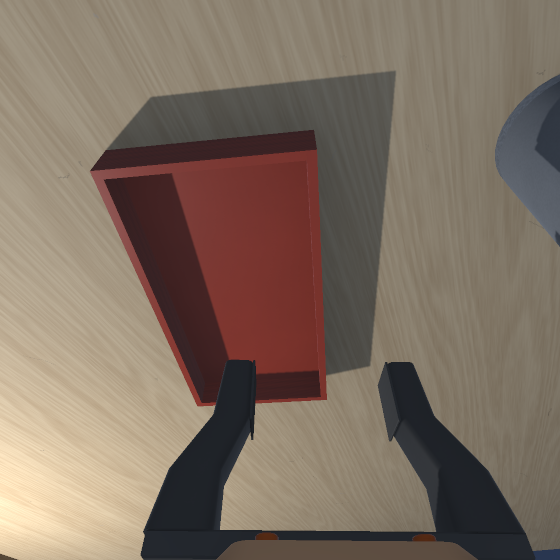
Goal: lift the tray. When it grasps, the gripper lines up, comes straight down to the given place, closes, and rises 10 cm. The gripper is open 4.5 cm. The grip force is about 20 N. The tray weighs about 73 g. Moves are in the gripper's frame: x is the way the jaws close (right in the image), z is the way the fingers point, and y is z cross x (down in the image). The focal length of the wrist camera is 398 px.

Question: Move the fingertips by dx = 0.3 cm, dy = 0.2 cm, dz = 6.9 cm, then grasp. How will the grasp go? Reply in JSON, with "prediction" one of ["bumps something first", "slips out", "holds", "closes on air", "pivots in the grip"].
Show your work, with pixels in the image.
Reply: Open fingertips: (267, 256) and (359, 258)
Their height above the table: 1.2 cm
Way in: clear.
The fingers overlap it by 0.7 cm from their tips.
Width at the pads: 0.5 cm
Once gripped, the pads press on it head-on.
Weight: about 73 g
Center of mass: (241, 297), 5.3 cm horizontally from the middle of where it's gripped
The pads can hold that.
Answer: {"prediction": "holds"}
